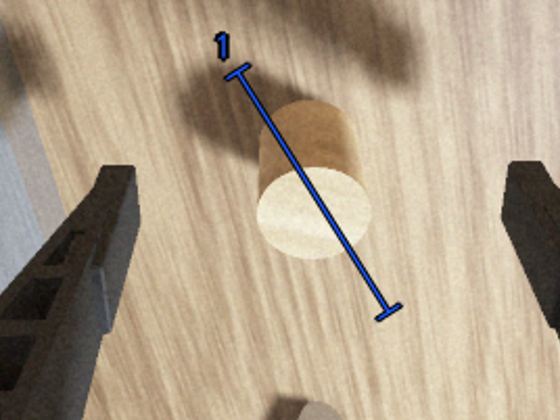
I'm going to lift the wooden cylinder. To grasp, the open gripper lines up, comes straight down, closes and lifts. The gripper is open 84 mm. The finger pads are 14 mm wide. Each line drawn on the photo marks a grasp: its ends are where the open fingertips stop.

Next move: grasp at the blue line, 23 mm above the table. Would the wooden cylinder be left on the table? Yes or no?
No
